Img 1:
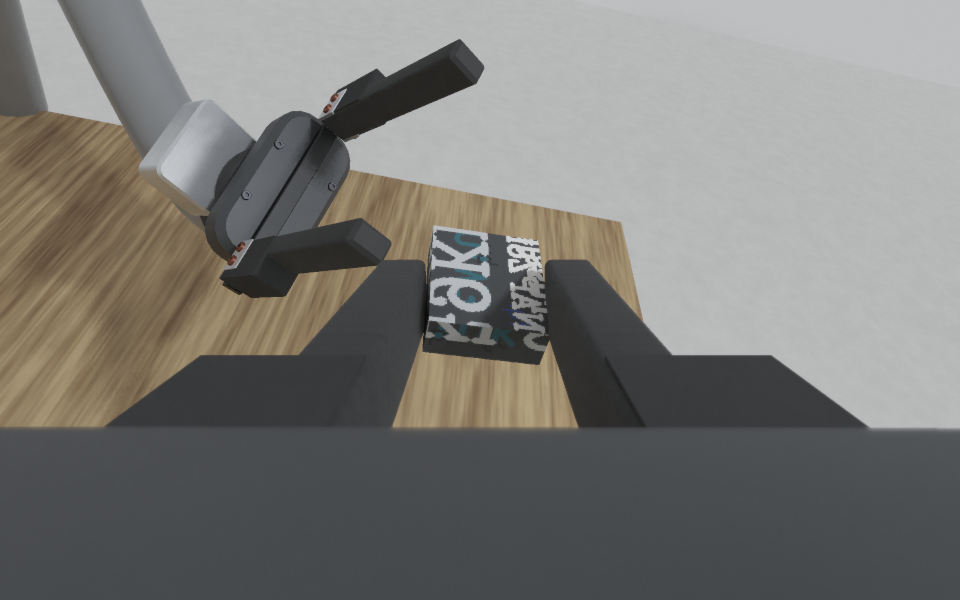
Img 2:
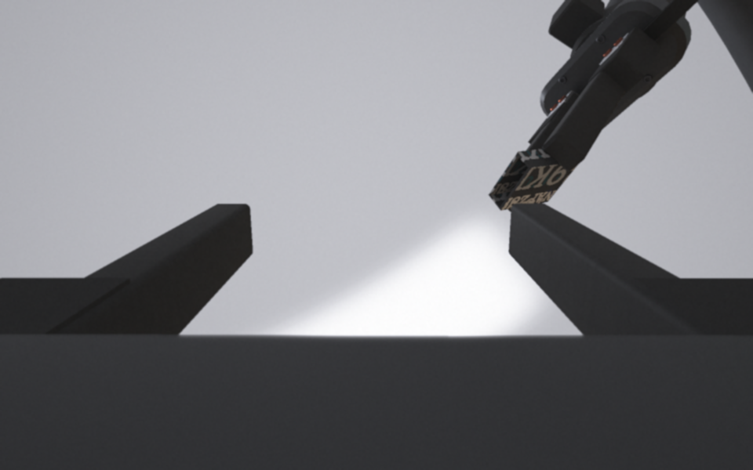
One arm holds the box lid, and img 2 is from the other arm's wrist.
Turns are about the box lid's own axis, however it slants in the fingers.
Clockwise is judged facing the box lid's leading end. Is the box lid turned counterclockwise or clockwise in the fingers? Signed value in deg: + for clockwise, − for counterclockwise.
-12

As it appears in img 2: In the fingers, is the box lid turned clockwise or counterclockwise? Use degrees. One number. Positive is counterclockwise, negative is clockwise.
12
